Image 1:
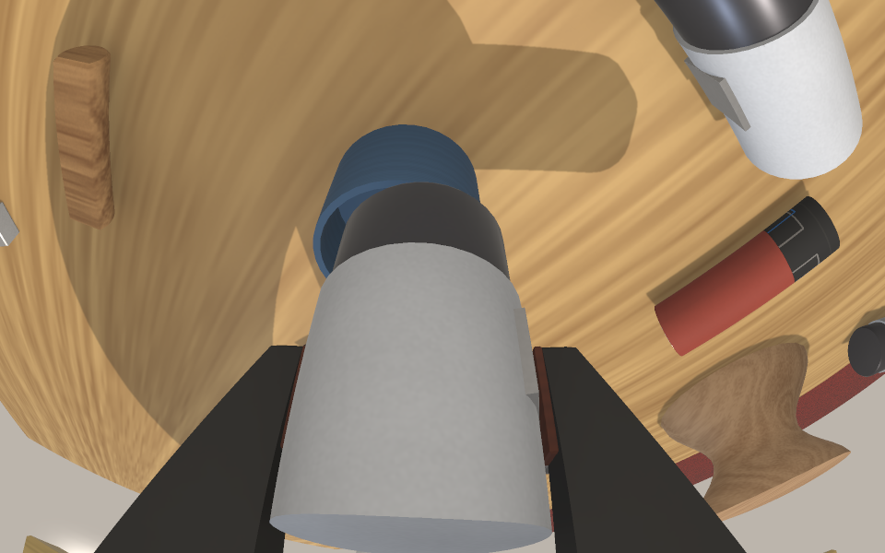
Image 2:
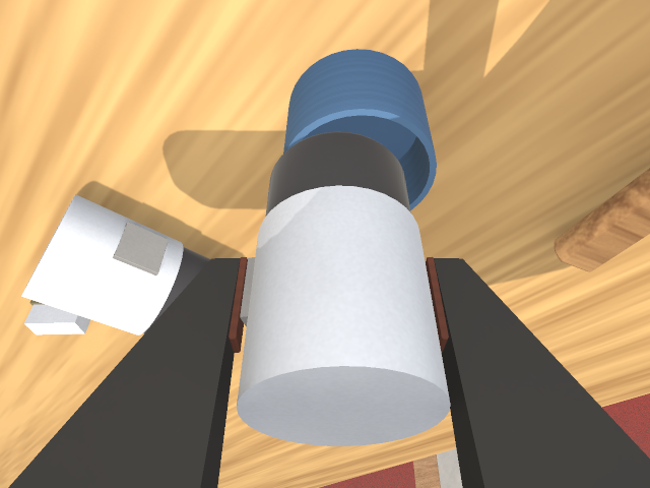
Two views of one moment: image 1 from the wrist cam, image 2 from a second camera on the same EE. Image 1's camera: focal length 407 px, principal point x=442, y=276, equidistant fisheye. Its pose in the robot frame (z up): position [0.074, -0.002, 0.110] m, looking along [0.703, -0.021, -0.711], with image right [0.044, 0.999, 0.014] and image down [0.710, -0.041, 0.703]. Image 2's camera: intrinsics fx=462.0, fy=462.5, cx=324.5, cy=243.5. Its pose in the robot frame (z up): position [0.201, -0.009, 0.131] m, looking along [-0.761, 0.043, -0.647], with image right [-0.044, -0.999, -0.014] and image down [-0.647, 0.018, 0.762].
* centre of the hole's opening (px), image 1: x=398, y=255
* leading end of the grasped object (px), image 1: x=422, y=246
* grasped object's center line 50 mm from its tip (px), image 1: x=411, y=508
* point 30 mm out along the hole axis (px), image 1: x=388, y=383
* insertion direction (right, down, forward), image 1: [-0.01, -0.70, 0.71]
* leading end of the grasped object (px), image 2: x=337, y=184
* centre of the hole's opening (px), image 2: x=358, y=175
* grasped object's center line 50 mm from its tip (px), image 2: x=342, y=385
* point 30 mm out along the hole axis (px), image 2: x=363, y=279
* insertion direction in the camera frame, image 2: [0.01, -0.76, 0.65]
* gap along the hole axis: 0.4 mm
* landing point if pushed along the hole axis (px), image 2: x=337, y=183
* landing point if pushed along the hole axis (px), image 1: x=422, y=245

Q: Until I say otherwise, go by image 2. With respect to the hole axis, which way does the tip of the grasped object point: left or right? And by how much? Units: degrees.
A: left, 1 degree

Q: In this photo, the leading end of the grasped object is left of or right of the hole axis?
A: left

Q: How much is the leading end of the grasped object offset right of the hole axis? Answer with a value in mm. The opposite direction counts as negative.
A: -5.1

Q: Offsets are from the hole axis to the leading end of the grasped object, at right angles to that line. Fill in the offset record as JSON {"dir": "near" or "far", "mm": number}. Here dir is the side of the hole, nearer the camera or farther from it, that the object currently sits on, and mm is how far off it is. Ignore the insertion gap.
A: {"dir": "far", "mm": 2.3}

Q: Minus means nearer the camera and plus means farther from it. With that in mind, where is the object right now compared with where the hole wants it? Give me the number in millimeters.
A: +2.3 mm

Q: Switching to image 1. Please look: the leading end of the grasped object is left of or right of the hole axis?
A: right

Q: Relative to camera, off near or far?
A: Near

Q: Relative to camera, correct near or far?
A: Far
